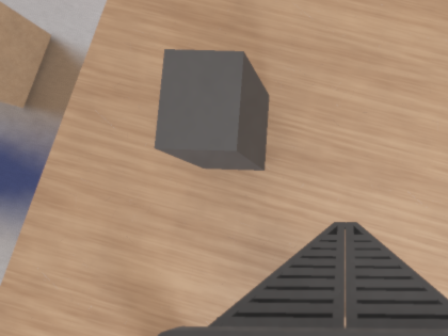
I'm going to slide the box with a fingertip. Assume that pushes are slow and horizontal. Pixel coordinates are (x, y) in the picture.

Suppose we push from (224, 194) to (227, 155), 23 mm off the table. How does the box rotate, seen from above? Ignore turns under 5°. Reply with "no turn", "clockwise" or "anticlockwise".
no turn
